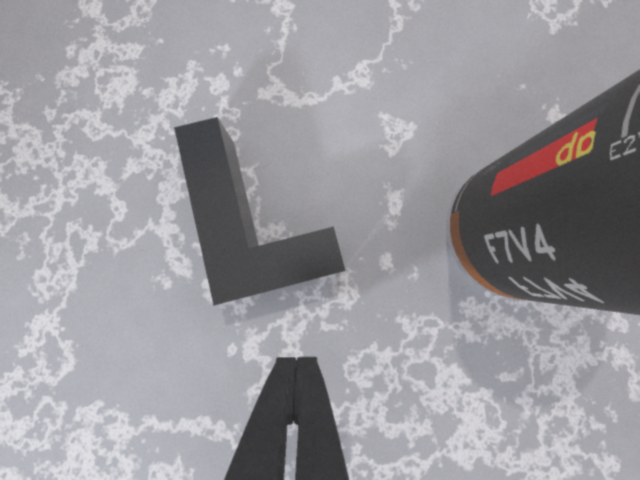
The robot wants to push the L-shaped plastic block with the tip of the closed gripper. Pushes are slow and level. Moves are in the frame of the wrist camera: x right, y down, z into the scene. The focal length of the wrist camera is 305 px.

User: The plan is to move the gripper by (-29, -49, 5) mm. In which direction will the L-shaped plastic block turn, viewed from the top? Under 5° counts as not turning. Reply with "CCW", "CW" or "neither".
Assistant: CW

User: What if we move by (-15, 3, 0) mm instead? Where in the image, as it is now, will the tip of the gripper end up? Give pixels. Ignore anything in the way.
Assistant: (263, 367)

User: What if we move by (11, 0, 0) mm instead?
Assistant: (321, 361)

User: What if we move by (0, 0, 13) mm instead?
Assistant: (298, 351)

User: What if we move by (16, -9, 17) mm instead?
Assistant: (330, 331)
